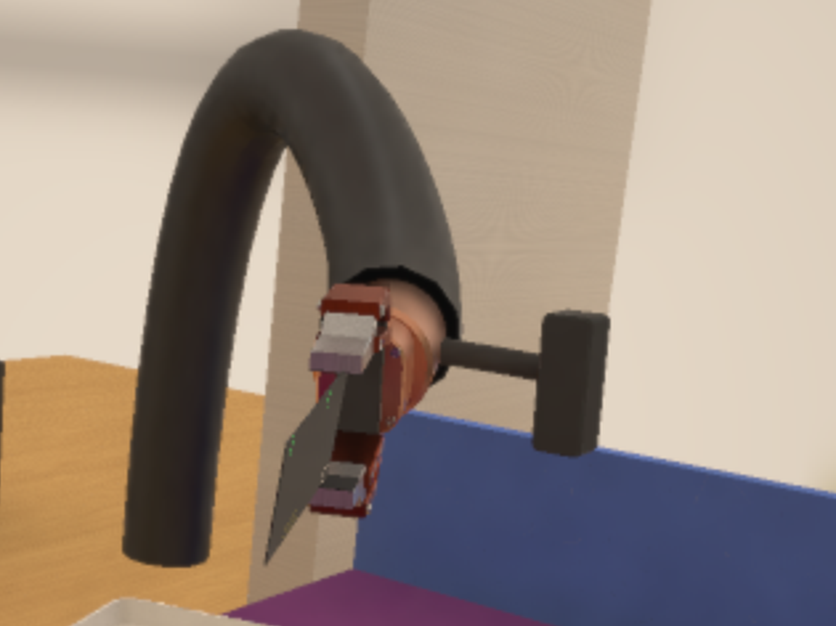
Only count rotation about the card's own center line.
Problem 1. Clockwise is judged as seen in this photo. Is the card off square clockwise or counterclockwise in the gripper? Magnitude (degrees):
clockwise, 8.6°
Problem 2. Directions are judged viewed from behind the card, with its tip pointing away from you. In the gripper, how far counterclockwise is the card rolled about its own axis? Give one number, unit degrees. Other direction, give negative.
8.6
